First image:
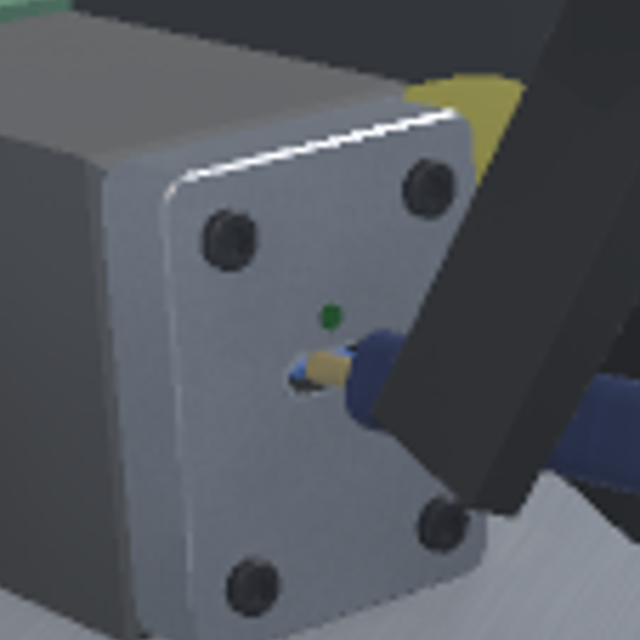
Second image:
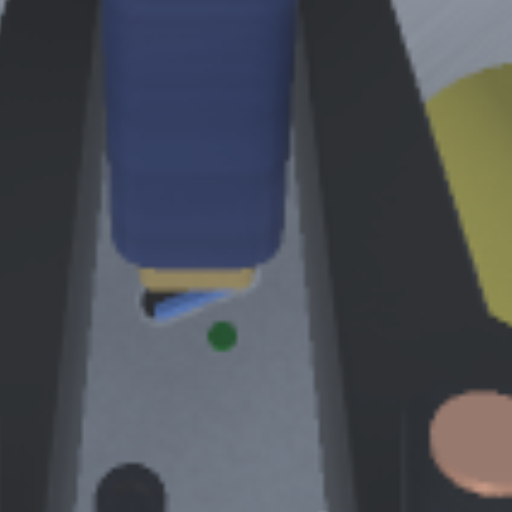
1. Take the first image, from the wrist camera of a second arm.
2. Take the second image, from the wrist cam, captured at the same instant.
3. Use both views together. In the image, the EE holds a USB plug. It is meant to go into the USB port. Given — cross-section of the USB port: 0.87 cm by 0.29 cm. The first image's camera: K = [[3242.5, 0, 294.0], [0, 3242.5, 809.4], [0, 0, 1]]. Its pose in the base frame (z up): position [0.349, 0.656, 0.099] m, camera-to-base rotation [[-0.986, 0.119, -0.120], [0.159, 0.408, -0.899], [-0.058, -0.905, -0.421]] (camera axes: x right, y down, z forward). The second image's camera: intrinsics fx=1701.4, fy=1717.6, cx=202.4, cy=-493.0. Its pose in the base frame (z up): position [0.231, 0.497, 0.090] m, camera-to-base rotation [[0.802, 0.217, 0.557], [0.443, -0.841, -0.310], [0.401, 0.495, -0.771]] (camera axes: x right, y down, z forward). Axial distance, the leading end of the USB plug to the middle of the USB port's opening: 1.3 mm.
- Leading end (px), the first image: (343, 372)
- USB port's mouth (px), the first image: (332, 368)
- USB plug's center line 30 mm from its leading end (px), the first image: (608, 431)
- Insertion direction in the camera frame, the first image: [-0.61, -0.30, 0.73]
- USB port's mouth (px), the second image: (198, 286)
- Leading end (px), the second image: (196, 275)
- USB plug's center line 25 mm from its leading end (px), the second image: (198, 57)
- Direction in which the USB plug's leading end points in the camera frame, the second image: [-0.01, 0.81, 0.59]
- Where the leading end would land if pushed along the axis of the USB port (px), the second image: (196, 285)
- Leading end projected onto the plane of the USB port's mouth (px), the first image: (333, 369)
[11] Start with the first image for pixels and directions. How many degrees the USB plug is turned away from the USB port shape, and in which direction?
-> 23° clockwise
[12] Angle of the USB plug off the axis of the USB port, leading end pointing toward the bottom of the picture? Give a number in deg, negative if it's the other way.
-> 3
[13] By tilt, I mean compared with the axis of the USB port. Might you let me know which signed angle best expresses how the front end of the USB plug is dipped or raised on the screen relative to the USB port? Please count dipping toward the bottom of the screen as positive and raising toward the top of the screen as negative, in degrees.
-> +3°
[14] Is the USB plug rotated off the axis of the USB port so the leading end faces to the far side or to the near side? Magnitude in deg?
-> Far side, 1 degree
